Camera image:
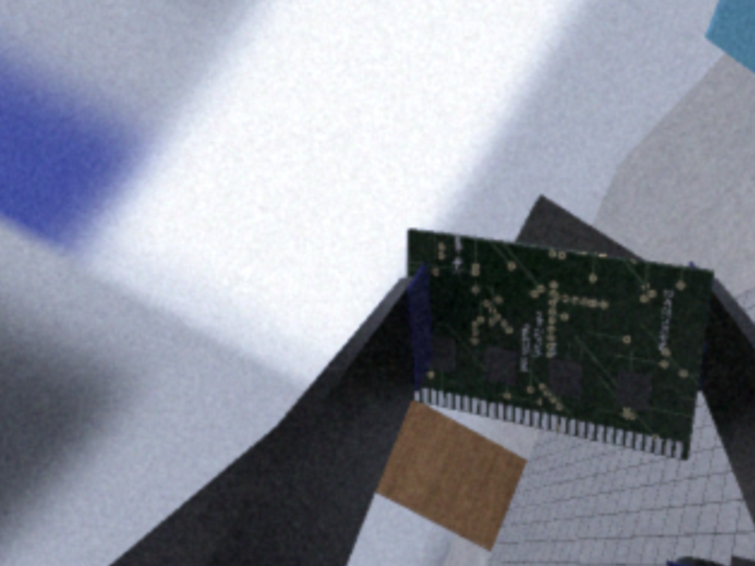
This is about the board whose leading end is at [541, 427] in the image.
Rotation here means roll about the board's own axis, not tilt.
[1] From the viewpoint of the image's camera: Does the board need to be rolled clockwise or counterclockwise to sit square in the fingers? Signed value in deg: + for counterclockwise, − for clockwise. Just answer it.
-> +16
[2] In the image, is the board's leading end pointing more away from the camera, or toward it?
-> away
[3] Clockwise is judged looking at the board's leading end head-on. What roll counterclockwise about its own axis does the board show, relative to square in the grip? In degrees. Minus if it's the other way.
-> +16
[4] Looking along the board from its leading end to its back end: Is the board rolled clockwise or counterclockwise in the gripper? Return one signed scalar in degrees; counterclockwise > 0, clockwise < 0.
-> +16
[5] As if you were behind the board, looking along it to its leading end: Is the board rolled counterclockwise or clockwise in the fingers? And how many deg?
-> 16° clockwise
